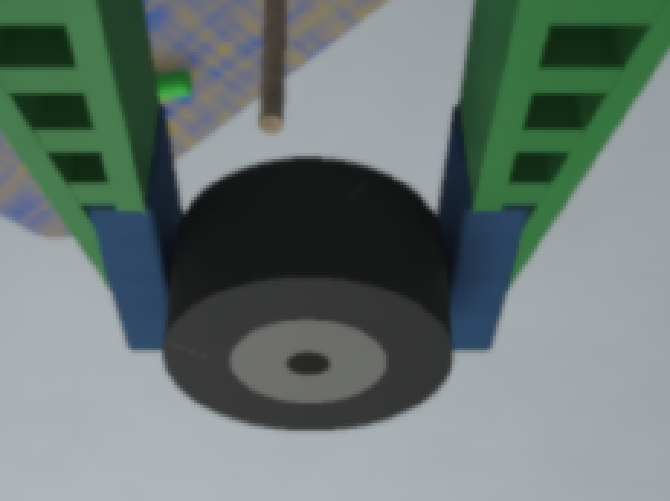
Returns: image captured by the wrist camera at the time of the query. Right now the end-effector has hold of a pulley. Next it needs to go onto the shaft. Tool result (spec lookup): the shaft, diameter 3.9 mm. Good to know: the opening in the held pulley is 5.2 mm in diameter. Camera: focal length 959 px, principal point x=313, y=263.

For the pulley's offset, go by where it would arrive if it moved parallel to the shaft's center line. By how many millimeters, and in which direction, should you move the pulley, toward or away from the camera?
4.5 mm away from the camera
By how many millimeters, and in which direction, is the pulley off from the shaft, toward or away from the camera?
4.5 mm toward the camera
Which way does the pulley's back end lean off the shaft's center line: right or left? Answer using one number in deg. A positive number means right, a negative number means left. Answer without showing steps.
-0.4
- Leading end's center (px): x=309, y=244
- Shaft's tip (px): x=271, y=125
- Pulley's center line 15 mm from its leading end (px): x=308, y=341
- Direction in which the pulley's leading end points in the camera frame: [0.01, -0.79, 0.61]
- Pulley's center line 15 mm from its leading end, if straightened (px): x=309, y=341
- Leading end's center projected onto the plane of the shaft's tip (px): x=310, y=104
